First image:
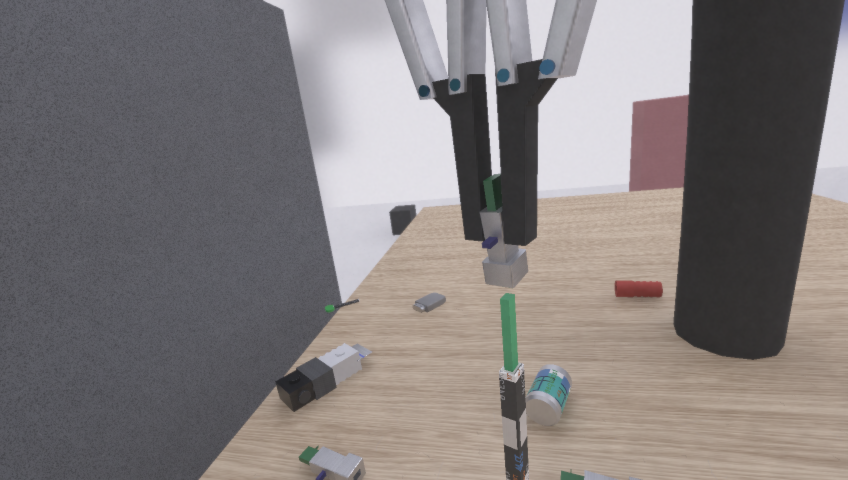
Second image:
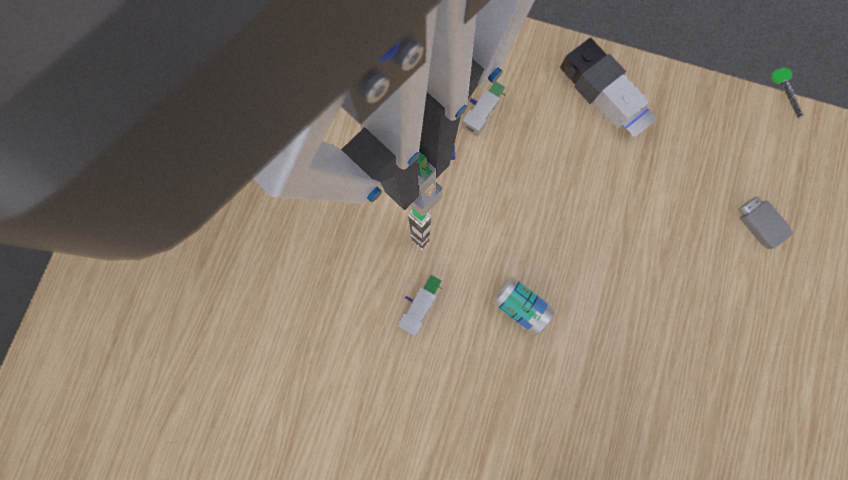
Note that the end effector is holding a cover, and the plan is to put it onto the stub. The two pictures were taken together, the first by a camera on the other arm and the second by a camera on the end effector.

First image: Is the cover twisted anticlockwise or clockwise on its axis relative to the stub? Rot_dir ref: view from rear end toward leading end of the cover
clockwise

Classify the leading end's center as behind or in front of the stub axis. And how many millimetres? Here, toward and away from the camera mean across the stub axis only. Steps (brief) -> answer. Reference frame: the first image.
The first image: leading end at x=507, y=277, stub at x=507, y=296
The second image: leading end at x=421, y=195, stub at x=418, y=198
Let g be the gap along the axis, d the offset away from the first image's camera, and s the offset to the right in the first image
s ≈ 0.3 mm
In the first image it looks 8.2 mm out along the axis: 0.9 g + 0.44 d = 8.2
In the second image it looks 1.2 mm across the axis (right is positive): 0.94 d - 0.34 s = 1.2
Solving: g = 8.4 mm, d = 1.4 mm
Answer: 1.4 mm behind

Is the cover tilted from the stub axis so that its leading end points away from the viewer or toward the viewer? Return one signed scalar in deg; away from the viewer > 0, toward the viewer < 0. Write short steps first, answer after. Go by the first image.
Leading end at x=507, y=277
30 mm back along its center line: x=498, y=214
If it were straight, that would be at x=503, y=212
The difference has a component of 1.4 px toward the viewer
At about 0.59 px/mm, that's 1.4 / 0.59 = 2.4 mm
Its rear end leans asin(2.4 / 30) = 5° that way, so its leading end points away from the viewer
Answer: 5

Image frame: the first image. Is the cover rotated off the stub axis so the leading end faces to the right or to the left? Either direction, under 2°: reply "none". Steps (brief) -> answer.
Leading end at x=507, y=277
30 mm back along its center line: x=498, y=214
If it were straight, that would be at x=503, y=212
The difference has a component of 5.3 px to the left
At about 2.46 px/mm, that's 5.3 / 2.46 = 2.2 mm
Its rear end leans asin(2.2 / 30) = 4° that way, so its leading end points to the right
Answer: right

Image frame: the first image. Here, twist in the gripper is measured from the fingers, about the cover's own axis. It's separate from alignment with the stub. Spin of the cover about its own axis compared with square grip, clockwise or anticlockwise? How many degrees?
0°

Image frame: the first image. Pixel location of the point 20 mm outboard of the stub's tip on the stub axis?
x=505, y=254

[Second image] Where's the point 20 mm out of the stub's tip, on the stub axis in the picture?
x=418, y=187

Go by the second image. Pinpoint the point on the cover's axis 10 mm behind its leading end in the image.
x=419, y=187

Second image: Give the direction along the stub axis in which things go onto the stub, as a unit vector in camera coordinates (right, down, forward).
[0.00, 0.16, 0.99]

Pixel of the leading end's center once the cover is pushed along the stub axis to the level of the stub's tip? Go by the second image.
x=421, y=200

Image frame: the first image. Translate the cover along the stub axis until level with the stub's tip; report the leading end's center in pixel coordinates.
x=508, y=295
